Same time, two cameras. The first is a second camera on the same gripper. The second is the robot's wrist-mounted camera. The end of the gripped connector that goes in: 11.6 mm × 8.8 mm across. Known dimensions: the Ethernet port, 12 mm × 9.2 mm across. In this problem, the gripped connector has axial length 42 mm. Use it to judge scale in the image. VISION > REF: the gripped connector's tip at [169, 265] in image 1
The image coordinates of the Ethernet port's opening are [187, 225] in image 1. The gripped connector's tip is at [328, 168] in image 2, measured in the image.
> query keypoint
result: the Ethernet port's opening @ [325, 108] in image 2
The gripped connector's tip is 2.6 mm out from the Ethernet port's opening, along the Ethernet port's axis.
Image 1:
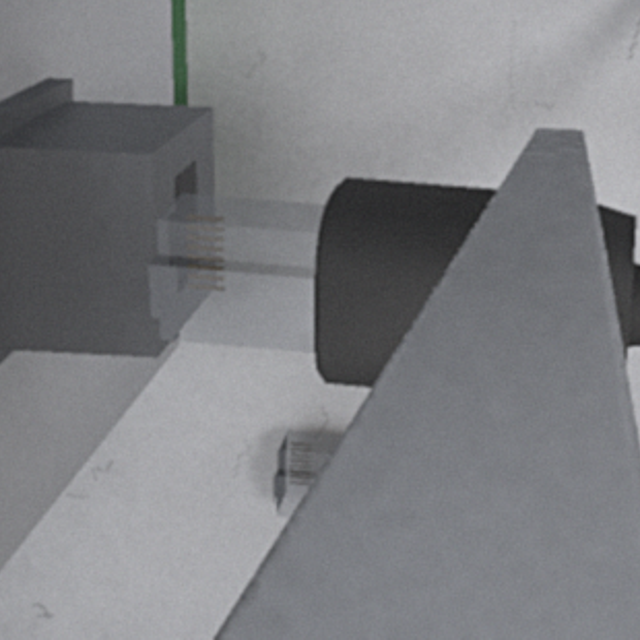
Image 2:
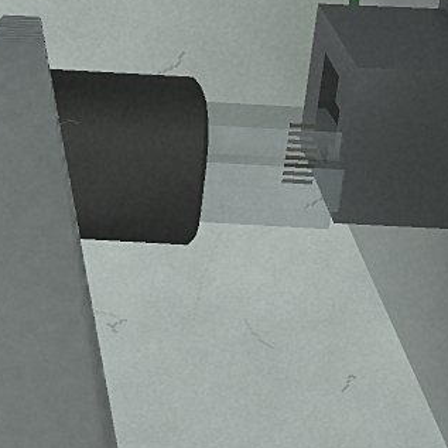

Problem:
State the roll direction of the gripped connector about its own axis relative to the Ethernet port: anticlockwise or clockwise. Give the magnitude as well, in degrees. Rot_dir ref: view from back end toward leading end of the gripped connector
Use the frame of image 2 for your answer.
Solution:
4° anticlockwise
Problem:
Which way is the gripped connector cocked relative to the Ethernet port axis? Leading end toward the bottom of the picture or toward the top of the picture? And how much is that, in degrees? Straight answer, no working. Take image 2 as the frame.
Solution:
0°
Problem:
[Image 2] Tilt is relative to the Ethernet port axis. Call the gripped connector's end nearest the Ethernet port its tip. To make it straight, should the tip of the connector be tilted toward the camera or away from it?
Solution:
The tip should be tilted 2° toward the camera.
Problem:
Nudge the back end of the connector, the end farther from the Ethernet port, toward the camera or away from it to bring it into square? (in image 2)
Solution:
Away from it
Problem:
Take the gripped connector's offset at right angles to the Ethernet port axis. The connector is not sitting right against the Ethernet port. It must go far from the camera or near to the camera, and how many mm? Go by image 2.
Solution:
Far from the camera, by 11.5 mm.
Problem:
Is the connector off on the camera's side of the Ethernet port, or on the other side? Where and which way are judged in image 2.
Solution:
the camera's side
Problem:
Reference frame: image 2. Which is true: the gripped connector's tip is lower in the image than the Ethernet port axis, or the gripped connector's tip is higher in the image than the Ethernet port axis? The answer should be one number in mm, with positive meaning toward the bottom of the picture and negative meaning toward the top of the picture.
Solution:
+6.9
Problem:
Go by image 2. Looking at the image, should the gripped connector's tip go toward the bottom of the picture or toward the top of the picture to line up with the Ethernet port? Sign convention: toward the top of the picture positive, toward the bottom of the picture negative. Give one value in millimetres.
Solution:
+6.9
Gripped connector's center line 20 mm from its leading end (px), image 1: [386, 283]
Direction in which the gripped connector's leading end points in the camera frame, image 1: [-0.99, -0.07, 0.07]
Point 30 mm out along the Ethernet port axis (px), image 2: [82, 97]
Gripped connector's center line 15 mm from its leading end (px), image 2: [194, 160]
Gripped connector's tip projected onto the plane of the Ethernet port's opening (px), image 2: [352, 169]
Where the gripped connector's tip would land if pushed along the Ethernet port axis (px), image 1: [141, 263]
